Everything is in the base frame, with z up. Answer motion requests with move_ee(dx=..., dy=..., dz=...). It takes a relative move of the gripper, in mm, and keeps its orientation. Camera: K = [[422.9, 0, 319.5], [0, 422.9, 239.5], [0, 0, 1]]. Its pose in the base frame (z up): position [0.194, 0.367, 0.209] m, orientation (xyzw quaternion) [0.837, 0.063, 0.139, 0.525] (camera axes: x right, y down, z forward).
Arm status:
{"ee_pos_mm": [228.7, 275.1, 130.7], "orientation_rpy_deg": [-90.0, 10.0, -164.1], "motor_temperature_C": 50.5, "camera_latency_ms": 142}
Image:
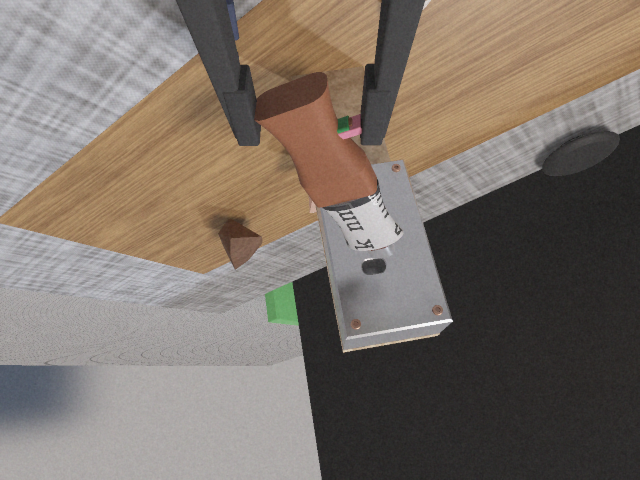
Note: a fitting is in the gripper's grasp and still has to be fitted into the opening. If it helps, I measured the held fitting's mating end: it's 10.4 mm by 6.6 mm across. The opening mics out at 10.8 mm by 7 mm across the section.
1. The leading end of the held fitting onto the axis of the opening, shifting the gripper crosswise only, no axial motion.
move_ee(dx=-0.8, dy=-0.2, dz=-2.1)
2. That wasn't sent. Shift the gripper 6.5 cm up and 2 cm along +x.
move_ee(dx=20.0, dy=0.0, dz=65.0)
